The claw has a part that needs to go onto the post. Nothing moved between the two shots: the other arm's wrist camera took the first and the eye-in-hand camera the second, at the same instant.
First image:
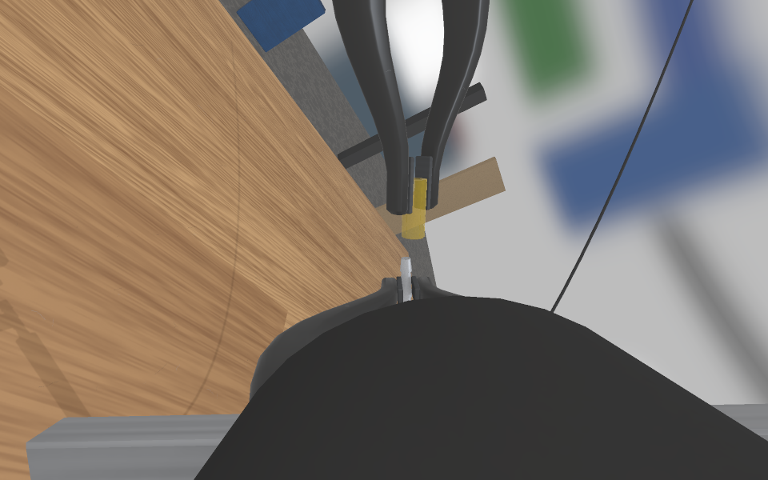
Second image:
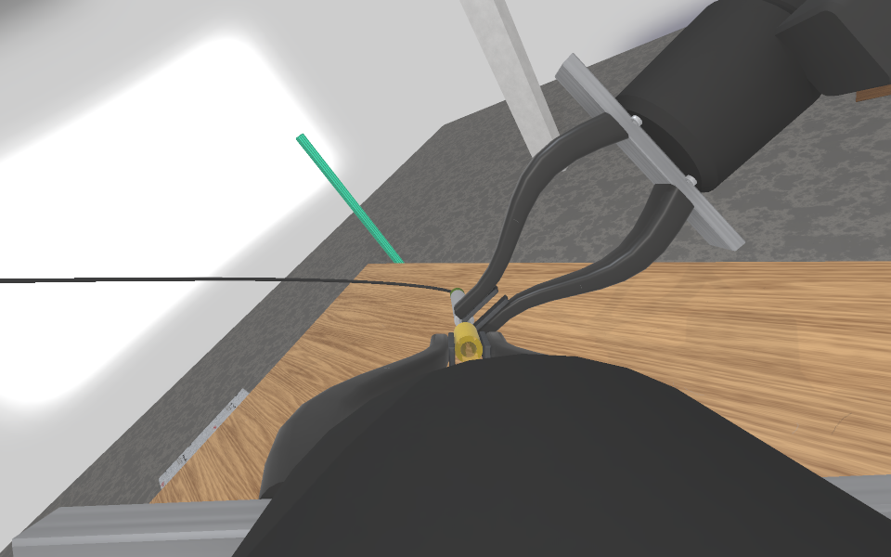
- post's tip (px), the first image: (405, 258)
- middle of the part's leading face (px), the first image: (412, 236)
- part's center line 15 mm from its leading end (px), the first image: (414, 204)
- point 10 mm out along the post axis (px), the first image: (405, 238)
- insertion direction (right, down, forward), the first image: [0.03, 0.96, 0.26]
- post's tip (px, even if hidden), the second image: (467, 333)
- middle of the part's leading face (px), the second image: (465, 333)
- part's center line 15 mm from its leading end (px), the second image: (467, 342)
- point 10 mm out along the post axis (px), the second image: (469, 339)
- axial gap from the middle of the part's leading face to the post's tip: 10.9 mm
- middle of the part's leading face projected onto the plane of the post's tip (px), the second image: (463, 327)
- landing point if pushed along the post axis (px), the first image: (413, 258)

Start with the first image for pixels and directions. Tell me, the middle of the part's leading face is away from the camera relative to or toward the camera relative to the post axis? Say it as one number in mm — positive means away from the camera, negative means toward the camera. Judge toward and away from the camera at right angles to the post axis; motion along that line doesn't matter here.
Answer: -0.6

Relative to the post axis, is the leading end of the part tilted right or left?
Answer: left

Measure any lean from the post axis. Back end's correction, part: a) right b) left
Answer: b

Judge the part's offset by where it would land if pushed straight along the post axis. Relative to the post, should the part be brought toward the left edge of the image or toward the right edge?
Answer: It should be brought toward the left edge.

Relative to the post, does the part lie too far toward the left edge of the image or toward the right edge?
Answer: It lies too far toward the right edge.
